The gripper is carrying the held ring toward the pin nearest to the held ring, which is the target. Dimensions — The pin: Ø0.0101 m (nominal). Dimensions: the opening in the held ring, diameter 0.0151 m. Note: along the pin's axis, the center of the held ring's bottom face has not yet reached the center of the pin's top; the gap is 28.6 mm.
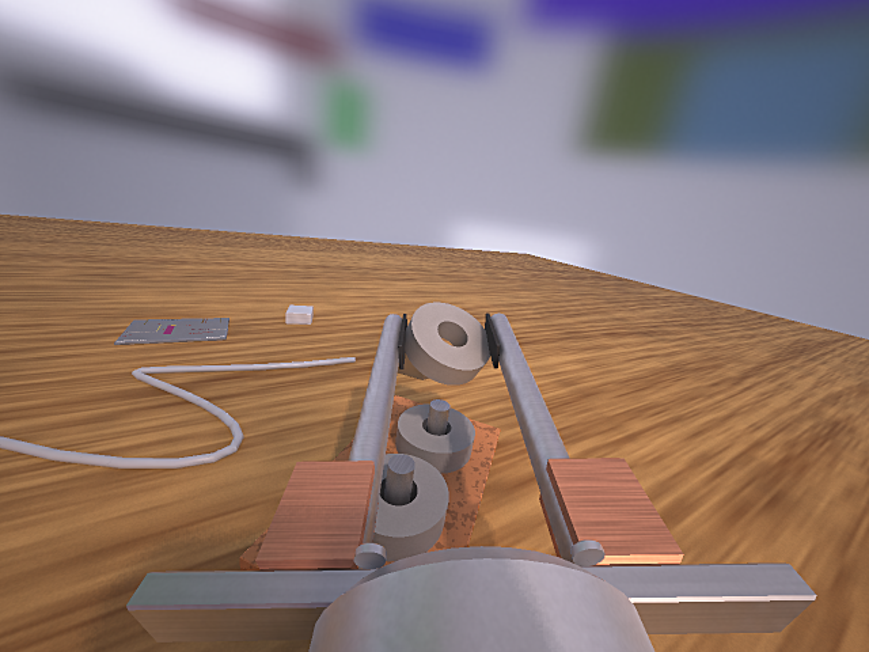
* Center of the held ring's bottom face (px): (442, 349)
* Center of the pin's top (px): (440, 405)
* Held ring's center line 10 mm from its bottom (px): (451, 336)
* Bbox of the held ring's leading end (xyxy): [403, 319, 479, 385]
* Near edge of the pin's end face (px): (439, 410)
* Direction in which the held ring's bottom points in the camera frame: [-0.38, 0.65, 0.65]
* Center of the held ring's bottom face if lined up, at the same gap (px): (448, 352)
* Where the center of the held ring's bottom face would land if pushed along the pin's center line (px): (434, 401)
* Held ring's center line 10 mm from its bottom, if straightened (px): (445, 330)
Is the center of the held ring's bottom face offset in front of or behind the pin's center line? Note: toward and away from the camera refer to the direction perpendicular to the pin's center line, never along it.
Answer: Behind
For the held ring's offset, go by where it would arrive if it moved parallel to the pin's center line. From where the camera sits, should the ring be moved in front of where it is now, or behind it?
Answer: in front
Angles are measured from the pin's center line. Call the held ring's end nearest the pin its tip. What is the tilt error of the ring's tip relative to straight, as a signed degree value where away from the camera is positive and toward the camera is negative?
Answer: +23°
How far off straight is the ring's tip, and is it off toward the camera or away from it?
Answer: 23°, away from the camera
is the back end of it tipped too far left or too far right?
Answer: right
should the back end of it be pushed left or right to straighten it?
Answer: left
